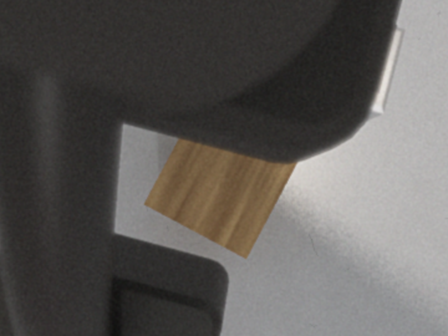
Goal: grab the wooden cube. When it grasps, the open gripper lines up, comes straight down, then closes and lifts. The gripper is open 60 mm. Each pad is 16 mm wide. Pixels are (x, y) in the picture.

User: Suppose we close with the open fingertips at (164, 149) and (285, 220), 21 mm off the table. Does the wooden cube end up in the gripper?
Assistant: Yes
